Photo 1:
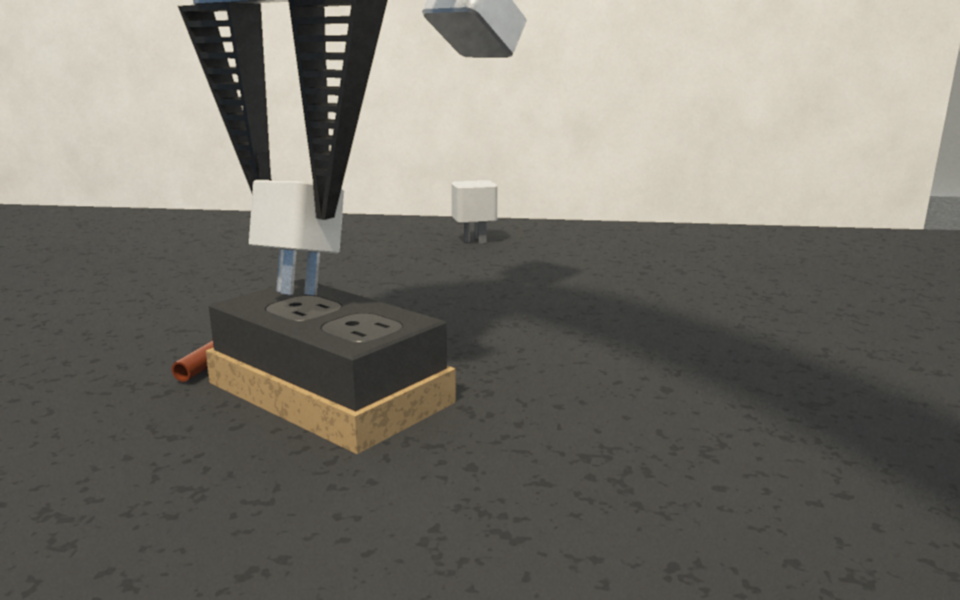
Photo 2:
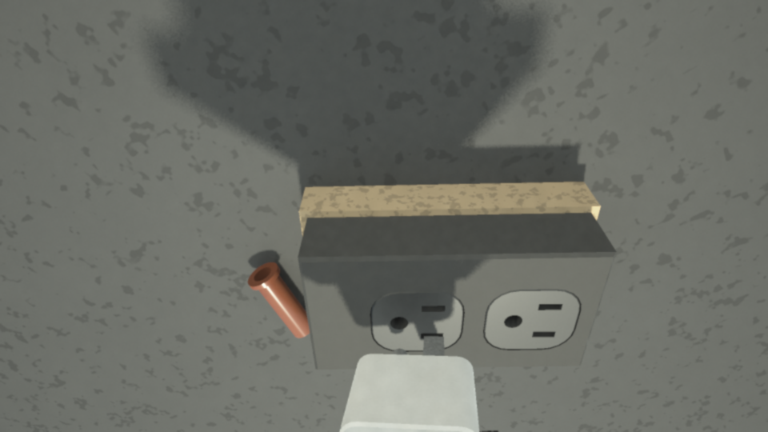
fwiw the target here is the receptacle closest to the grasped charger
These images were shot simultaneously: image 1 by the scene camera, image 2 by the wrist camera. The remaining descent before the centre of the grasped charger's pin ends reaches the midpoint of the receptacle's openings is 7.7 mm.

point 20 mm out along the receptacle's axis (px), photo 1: [300, 263]
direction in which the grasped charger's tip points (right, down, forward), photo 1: [-0.09, 0.99, 0.05]
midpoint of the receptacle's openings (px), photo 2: [417, 323]
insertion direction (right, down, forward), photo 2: [0.00, -0.56, 0.83]
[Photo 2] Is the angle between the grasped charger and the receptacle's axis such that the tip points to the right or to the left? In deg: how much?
5° right
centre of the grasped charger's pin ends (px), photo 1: [290, 293]
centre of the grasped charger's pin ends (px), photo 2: [418, 354]
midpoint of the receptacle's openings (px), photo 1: [303, 307]
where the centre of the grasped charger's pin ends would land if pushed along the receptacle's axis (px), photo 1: [292, 311]
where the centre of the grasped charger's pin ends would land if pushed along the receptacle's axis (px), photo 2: [416, 336]
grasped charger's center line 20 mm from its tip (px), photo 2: [415, 396]
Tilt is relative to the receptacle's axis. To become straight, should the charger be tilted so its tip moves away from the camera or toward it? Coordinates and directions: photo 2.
It should be tilted so its tip moves toward the camera.
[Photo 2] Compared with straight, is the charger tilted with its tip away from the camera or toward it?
It's tilted with its tip away from the camera.
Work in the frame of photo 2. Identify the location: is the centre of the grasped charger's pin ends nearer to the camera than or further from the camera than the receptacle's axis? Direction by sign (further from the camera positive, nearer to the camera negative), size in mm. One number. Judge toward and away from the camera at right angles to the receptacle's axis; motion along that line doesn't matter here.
6.2
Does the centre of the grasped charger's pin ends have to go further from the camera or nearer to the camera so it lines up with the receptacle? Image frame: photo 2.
nearer
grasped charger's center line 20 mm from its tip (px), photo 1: [294, 247]
